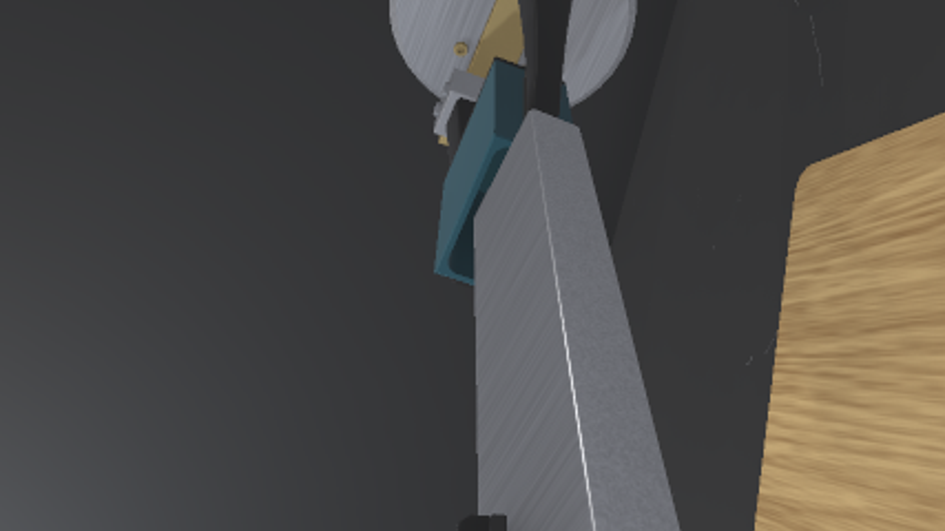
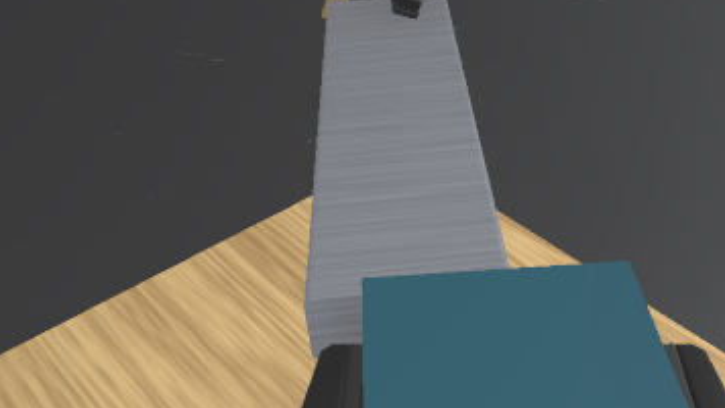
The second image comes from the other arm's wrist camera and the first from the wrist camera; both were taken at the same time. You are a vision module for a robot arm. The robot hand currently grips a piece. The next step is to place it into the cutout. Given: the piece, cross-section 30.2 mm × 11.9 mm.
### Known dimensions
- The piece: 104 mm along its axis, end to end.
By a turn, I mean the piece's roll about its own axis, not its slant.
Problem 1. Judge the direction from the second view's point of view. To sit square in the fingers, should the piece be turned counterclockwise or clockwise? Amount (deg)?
Clockwise, 23°
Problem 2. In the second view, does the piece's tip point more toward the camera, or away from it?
Toward
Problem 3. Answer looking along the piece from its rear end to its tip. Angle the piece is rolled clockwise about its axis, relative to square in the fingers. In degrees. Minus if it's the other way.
+23
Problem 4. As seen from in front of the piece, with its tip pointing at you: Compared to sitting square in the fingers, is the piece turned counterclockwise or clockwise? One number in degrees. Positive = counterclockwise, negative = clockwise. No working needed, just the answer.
+23
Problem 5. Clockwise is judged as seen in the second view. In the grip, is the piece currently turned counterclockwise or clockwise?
Counterclockwise
